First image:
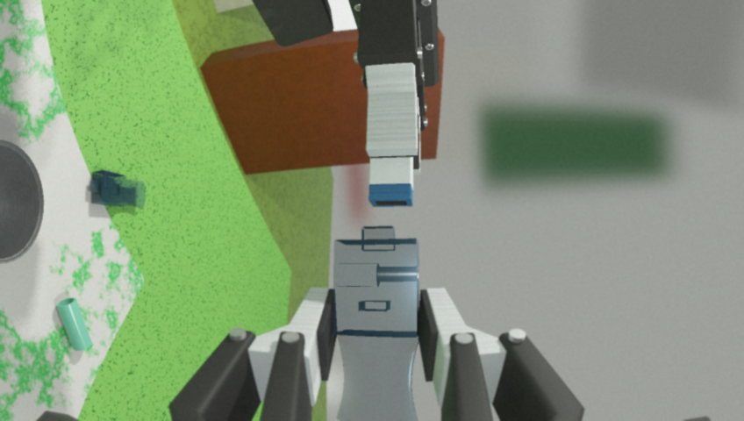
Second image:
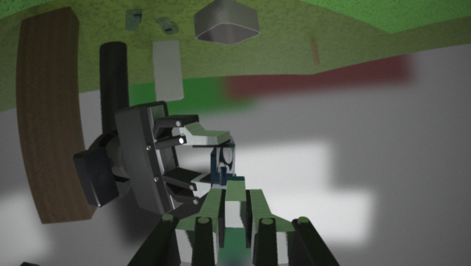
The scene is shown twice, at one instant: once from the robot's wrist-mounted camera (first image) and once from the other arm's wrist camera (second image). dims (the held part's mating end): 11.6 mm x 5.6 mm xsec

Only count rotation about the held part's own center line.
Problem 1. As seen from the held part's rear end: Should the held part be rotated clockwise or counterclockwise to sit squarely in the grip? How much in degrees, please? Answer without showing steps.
Clockwise, 10°
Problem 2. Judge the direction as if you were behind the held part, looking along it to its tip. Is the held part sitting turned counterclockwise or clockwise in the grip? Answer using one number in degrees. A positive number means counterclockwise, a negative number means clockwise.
10
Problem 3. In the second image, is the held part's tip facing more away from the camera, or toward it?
Toward
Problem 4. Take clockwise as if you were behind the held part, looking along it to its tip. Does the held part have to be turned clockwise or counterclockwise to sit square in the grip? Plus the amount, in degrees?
Clockwise, 10°
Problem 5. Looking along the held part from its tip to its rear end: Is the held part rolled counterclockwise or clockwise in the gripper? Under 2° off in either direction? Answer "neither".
Clockwise
